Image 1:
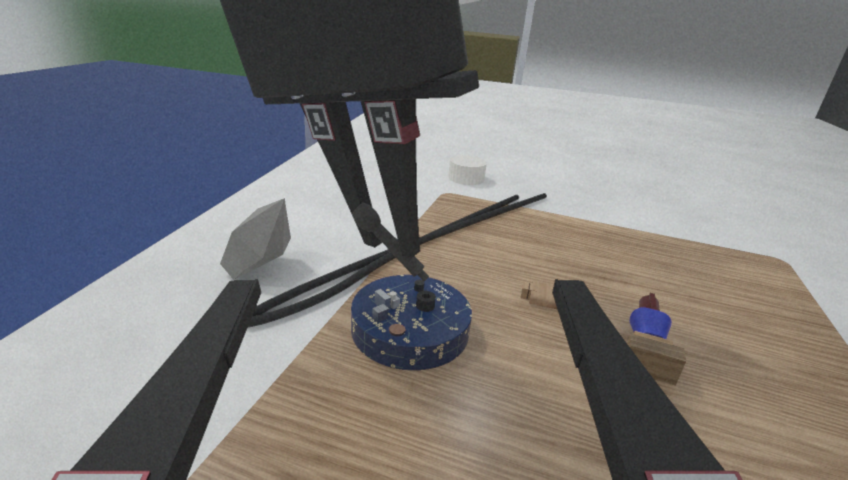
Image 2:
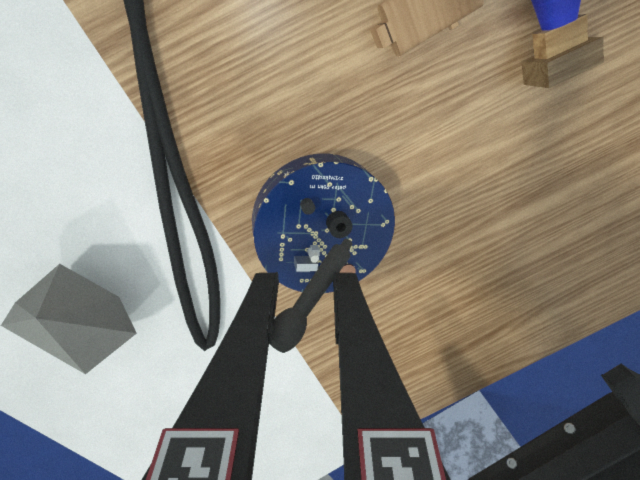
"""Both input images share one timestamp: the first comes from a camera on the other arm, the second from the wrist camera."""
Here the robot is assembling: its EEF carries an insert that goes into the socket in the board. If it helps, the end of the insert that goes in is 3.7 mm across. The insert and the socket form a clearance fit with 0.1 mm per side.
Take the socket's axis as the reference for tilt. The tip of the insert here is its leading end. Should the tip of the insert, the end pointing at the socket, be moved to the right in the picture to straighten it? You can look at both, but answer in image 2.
No

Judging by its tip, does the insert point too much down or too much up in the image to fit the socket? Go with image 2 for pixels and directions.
up

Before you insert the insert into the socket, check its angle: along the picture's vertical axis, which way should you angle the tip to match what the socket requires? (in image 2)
Down

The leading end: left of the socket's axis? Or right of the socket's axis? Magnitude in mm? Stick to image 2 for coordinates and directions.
0 mm

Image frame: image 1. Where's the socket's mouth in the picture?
(426, 296)

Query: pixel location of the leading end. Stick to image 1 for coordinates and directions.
(426, 278)

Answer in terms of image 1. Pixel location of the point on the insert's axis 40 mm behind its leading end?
(367, 218)

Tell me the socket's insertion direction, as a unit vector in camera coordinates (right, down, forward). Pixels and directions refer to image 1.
[-0.08, 0.88, 0.46]

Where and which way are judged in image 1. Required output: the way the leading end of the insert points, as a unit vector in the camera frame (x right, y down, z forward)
[0.68, 0.71, 0.16]

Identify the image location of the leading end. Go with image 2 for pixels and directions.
(348, 242)

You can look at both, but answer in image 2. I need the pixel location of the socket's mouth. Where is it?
(341, 227)

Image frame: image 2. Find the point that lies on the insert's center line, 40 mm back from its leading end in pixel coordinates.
(288, 328)

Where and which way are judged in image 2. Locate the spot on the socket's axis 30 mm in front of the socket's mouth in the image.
(365, 265)

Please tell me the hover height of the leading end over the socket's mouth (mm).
10 mm

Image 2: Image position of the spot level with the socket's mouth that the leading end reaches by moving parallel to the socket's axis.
(340, 230)

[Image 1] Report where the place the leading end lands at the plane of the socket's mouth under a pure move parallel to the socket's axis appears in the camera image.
(424, 296)

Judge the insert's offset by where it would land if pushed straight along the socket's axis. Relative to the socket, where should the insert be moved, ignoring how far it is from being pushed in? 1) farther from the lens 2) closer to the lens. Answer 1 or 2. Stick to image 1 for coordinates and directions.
1

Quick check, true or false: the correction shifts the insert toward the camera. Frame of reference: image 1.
False
